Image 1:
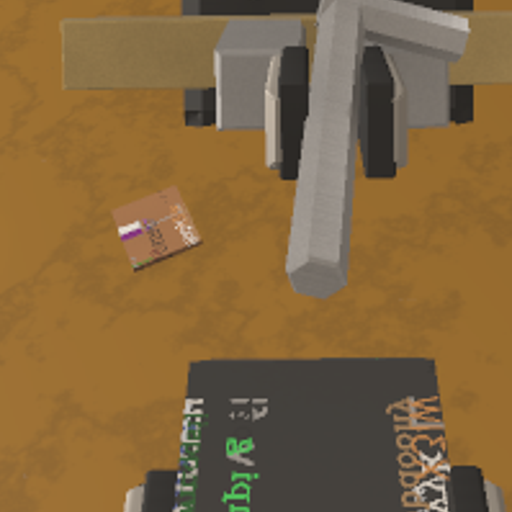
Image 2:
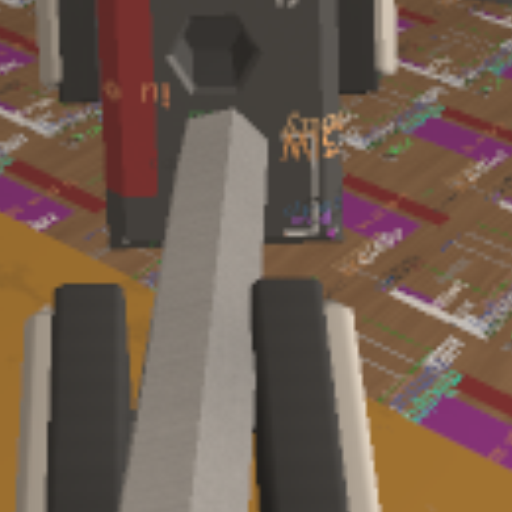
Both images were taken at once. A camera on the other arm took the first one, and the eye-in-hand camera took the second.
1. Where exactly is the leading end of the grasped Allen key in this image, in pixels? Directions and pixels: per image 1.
[315, 280]
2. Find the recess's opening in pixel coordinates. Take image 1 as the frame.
[318, 457]
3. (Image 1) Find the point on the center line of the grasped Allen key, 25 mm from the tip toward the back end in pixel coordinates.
[328, 160]
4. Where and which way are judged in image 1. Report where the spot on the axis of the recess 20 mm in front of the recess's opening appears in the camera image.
[315, 328]
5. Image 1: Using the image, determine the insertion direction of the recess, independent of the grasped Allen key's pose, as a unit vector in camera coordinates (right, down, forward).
[-0.01, 0.50, -0.87]
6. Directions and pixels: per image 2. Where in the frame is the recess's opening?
[213, 55]
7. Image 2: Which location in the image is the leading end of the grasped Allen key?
[223, 149]
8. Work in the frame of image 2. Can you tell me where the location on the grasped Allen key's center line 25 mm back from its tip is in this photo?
[207, 284]
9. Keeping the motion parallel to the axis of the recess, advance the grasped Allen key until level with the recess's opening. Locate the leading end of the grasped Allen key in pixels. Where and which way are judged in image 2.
[211, 35]
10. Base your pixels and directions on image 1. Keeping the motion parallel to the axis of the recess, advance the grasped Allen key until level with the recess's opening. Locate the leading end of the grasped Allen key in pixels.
[319, 445]
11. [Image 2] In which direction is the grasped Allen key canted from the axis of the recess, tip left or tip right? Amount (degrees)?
5° right
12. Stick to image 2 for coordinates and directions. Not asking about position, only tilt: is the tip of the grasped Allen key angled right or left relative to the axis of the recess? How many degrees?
5° right
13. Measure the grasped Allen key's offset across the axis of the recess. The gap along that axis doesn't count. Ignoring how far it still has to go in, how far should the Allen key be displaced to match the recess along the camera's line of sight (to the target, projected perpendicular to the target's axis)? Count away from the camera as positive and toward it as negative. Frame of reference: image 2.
+2 mm
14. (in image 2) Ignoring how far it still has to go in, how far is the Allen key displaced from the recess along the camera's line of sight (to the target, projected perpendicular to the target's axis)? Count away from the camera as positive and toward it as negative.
-2 mm
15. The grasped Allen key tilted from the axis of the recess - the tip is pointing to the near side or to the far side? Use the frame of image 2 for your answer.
Far side
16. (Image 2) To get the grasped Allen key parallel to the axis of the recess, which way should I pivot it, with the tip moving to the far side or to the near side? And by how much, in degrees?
3° to the near side
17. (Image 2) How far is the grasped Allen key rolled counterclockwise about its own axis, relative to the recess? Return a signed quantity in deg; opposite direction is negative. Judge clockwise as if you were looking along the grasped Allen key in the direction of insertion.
15
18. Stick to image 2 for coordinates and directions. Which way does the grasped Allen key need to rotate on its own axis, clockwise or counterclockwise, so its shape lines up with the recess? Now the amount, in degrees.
15° clockwise
